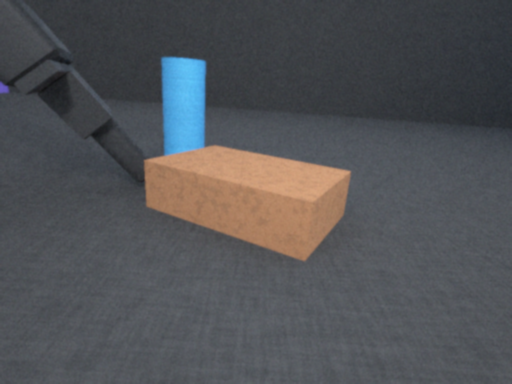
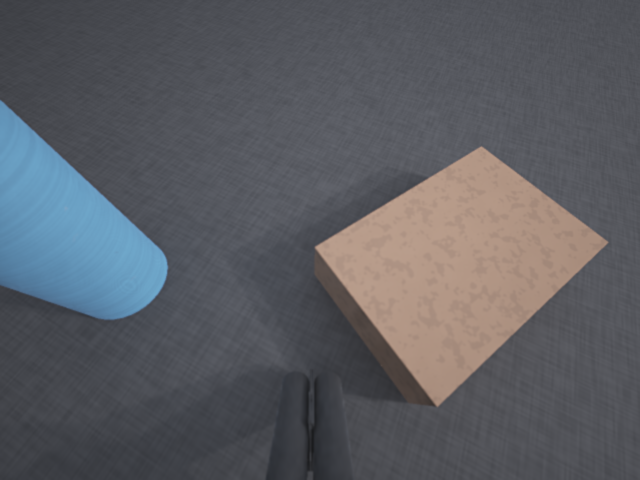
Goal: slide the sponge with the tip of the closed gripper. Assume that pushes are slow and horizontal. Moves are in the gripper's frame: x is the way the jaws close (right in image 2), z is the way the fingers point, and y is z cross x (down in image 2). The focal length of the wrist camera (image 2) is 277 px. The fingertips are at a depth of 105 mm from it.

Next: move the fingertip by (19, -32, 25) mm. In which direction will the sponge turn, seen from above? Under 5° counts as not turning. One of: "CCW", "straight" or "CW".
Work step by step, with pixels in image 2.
The push goes from (311, 388) to (356, 285).
In image 2, it goes mostly up.
The center of mass is at (449, 259). Projected to the push's height, it's at (444, 264).
The push's line passes left of the center of mass.
Pushing up, left of the center of mass, turns it clockwise.
Answer: CW

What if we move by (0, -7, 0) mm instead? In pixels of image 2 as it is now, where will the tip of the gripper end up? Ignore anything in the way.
(311, 371)

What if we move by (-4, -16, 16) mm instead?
(303, 327)

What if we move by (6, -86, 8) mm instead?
(331, 156)

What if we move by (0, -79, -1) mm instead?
(315, 175)

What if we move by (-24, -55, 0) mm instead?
(245, 245)
